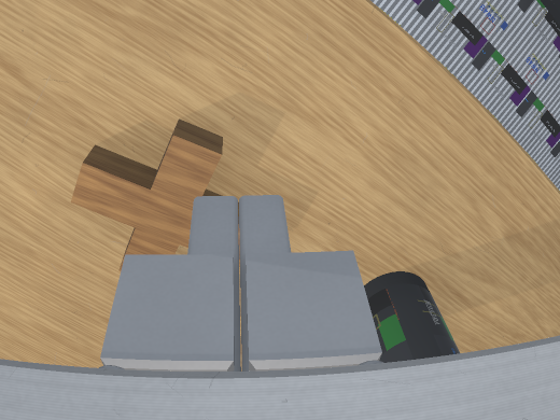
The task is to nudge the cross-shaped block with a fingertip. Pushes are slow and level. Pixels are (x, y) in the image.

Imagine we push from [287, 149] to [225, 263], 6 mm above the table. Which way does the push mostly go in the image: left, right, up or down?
down

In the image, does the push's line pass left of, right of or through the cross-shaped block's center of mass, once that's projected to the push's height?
Right of it

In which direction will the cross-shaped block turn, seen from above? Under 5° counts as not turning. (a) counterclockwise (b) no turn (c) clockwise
c
